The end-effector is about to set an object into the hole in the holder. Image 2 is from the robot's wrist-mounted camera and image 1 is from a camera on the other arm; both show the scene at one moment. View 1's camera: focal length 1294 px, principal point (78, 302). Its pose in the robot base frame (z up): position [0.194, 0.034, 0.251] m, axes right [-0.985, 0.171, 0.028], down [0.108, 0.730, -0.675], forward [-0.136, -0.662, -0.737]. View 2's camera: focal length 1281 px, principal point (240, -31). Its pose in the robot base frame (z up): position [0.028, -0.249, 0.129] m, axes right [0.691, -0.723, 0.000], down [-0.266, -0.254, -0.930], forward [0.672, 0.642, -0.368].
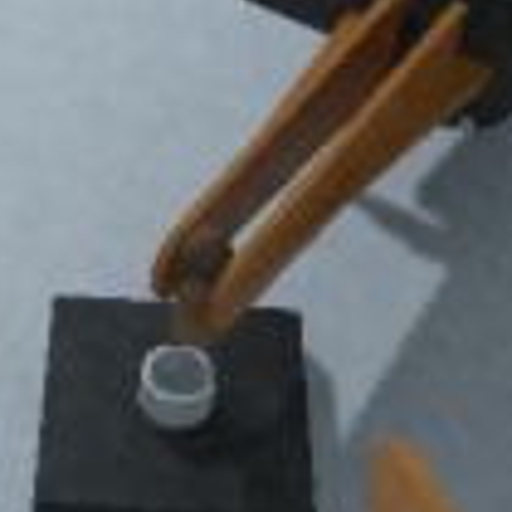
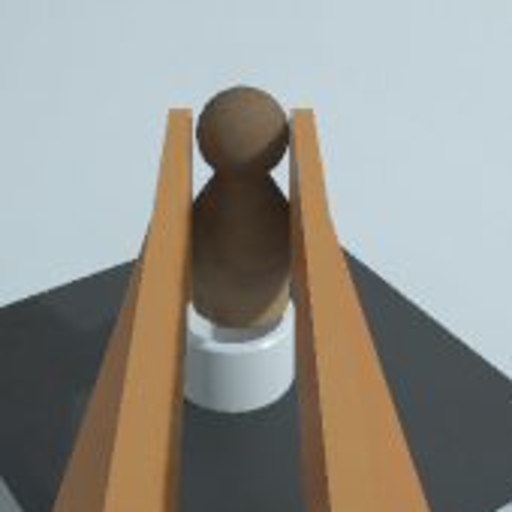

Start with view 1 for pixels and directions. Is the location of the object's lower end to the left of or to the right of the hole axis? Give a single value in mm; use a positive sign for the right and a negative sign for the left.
3
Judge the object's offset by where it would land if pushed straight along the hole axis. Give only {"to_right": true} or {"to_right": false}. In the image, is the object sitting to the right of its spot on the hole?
{"to_right": true}
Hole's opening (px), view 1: (179, 371)
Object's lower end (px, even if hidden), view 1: (197, 328)
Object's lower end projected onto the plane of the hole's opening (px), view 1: (194, 349)
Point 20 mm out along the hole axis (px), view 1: (186, 313)
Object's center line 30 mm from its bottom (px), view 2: (243, 92)
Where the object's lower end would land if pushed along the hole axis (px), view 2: (239, 347)
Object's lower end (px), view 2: (239, 300)
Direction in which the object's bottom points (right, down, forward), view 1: [-0.01, 0.68, 0.73]
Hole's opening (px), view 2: (232, 311)
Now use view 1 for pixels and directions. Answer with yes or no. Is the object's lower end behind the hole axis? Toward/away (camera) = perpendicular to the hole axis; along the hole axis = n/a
Yes
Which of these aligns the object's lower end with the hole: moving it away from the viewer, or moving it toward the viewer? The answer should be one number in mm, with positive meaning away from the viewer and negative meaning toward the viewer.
-7
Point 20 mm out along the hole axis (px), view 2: (232, 184)
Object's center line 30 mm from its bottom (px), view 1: (208, 234)
